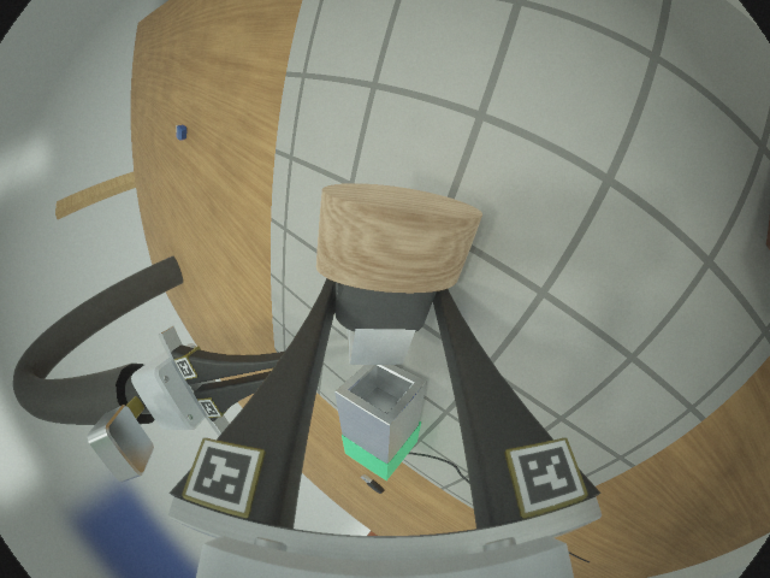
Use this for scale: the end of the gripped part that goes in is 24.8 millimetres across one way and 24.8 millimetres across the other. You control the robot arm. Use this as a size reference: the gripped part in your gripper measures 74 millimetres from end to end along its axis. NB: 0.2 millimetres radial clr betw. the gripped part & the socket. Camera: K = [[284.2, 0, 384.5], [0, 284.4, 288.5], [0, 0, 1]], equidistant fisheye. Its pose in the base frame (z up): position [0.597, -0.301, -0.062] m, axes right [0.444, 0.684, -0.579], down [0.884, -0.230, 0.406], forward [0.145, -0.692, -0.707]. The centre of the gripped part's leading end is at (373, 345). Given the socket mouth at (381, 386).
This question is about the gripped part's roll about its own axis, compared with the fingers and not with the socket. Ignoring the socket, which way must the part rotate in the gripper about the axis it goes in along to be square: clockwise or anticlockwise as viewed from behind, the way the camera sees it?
clockwise
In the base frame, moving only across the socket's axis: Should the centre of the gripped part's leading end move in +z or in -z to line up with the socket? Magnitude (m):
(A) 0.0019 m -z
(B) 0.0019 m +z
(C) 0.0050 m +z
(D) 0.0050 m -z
A
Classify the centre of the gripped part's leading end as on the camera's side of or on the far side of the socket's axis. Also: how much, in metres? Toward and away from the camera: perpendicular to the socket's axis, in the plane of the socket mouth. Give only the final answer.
far side, 0.0009 m
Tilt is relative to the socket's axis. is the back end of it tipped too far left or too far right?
right
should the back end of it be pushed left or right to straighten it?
left
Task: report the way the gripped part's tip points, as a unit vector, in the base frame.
[0.70, -0.72, 0.00]
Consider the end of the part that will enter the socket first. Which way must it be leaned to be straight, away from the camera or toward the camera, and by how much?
Toward the camera, 7°
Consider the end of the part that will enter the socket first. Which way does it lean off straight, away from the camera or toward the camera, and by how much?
Away from the camera, 7°
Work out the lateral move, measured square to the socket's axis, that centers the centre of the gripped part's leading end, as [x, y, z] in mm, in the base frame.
[2.3, 3.4, -1.9]
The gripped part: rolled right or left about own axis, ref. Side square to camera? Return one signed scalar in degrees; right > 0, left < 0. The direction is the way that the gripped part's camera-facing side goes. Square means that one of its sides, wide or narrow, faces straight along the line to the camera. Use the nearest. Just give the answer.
17
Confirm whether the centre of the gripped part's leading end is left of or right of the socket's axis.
left
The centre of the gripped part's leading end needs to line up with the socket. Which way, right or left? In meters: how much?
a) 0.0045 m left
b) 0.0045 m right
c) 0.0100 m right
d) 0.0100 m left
b
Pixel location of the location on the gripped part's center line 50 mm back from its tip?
(393, 258)
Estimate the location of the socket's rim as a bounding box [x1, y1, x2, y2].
[349, 364, 412, 412]
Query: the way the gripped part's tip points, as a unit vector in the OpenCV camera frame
[-0.18, 0.78, 0.59]
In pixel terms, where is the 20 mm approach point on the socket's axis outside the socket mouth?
(382, 361)
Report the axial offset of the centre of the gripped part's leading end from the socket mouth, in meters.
0.0304 m
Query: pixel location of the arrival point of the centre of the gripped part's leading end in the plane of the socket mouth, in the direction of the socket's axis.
(373, 385)
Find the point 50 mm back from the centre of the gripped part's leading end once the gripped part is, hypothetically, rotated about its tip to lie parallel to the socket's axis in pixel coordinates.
(372, 250)
